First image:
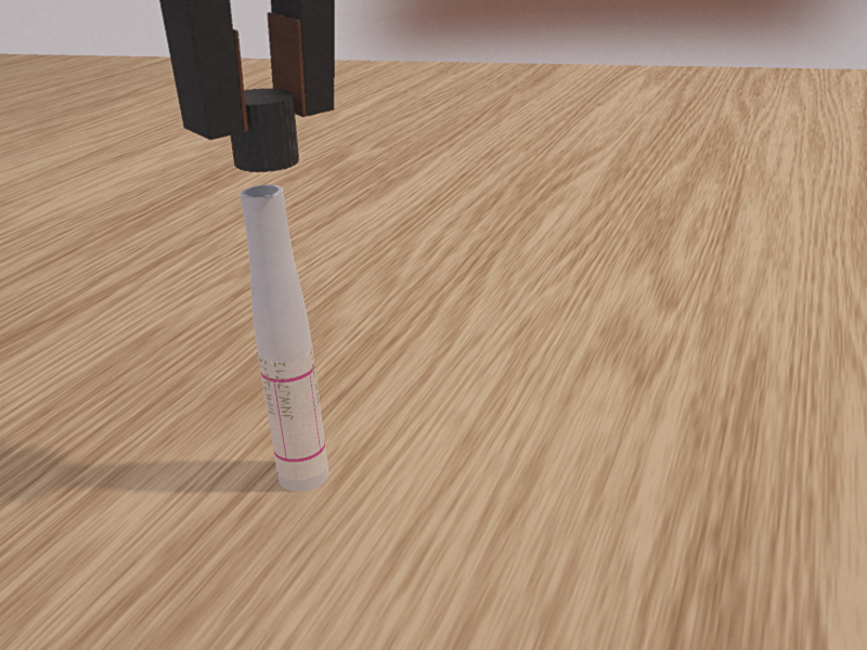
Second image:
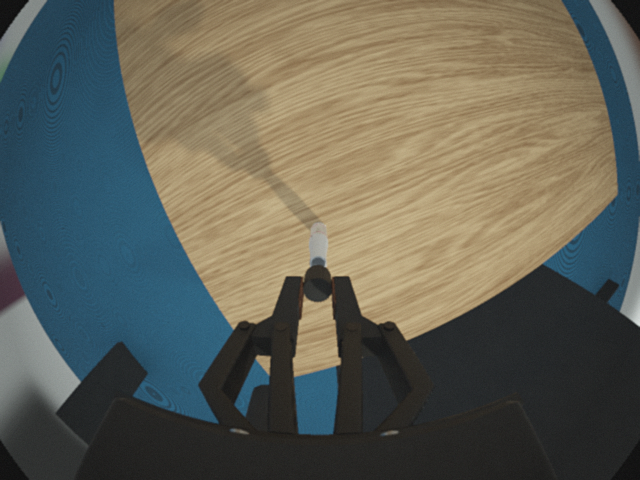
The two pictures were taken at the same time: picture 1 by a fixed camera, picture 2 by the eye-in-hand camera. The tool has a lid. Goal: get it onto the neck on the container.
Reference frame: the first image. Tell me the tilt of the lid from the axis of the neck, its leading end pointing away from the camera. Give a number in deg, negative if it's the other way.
2.6

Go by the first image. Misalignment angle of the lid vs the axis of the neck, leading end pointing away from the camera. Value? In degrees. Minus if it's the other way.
2.6

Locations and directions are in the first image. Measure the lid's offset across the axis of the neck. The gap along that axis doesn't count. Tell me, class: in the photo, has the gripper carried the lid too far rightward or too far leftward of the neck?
It has carried it too far rightward.

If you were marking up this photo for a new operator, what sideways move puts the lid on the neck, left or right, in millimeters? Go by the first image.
Left, 2.4 mm

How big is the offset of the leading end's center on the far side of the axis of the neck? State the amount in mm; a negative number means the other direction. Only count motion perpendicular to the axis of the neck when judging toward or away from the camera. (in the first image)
-4.1

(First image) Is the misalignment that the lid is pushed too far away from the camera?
No
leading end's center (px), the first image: [266, 162]
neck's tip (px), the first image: [261, 190]
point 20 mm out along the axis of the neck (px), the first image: [249, 112]
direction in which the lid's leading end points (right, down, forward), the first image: [0.02, 0.88, 0.48]
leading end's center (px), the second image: [317, 276]
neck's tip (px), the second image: [318, 263]
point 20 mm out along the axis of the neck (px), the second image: [317, 277]
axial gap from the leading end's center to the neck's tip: 8.4 mm
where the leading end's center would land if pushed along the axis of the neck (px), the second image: [317, 270]
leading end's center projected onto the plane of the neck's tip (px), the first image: [271, 194]
